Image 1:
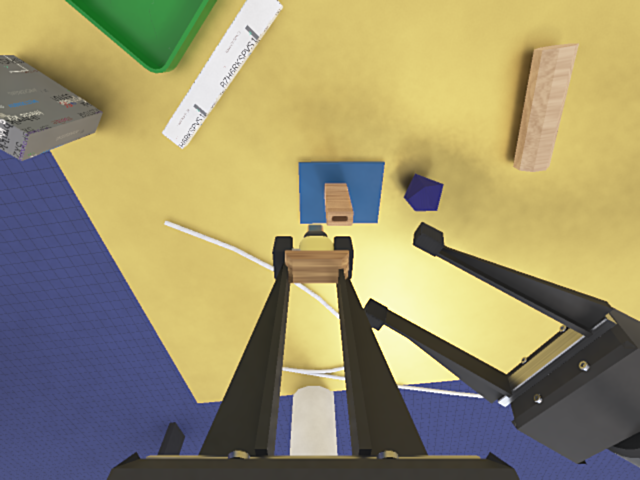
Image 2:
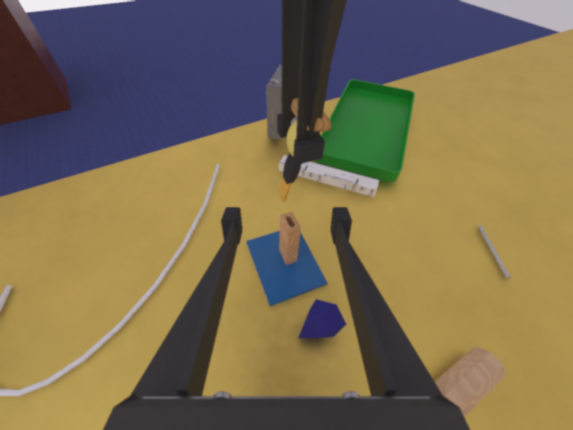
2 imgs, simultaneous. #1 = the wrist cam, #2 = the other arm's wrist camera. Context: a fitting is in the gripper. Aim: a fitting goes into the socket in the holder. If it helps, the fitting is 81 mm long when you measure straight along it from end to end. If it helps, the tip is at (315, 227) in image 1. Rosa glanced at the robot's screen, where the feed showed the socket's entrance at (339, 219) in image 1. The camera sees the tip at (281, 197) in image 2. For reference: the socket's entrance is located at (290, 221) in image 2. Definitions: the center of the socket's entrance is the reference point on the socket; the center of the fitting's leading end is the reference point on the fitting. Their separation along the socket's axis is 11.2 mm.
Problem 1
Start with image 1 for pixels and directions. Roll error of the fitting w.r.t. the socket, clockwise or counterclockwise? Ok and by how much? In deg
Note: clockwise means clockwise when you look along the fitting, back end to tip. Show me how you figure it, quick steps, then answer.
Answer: Across its tip, its midline runs from (307, 227) to (323, 227)
Matched to the socket, that would run from (307, 227) to (323, 227)
So it's rolled about 0°
Final answer: 0 degrees
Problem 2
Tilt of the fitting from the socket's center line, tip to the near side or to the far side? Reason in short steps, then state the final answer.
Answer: Tip at (315, 227)
50 mm back along its center line: (316, 249)
If it were straight, that would be at (315, 269)
The difference has a component of 17.8 px to the near side
At about 1.46 px/mm, that's 17.8 / 1.46 = 12.2 mm
Its back end leans asin(12.2 / 50) = 14° that way, so its tip points to the far side
Final answer: far side
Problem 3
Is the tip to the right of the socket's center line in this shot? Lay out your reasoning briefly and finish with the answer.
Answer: Tip at (315, 227), socket at (339, 219)
Gap along the axis ≈ 11.2 mm
Pushed straight in, it lands at (315, 219)
Its miss has a component of 24.9 px left
Scale that way ≈ 1.36 px/mm
Offset = 24.9 / 1.36 = 18.3 mm
Final answer: no
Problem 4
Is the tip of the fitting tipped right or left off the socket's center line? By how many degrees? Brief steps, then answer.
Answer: Tip at (315, 227)
50 mm back along its center line: (316, 249)
If it were straight, that would be at (315, 269)
The difference has a component of 2.5 px right
At about 1.77 px/mm, that's 2.5 / 1.77 = 1.4 mm
Its back end leans asin(1.4 / 50) = 2° that way, so its tip points left
Final answer: left, 2 degrees
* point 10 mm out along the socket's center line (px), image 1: (341, 225)
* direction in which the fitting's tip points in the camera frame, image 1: [0.00, -0.30, 0.95]
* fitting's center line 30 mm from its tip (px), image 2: (291, 169)
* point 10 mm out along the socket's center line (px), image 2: (290, 213)
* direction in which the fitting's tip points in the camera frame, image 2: [-0.26, 0.67, 0.70]
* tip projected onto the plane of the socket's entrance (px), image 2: (281, 205)
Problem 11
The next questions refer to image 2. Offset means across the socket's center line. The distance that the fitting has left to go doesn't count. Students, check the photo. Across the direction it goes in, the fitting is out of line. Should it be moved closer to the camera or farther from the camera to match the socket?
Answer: Closer
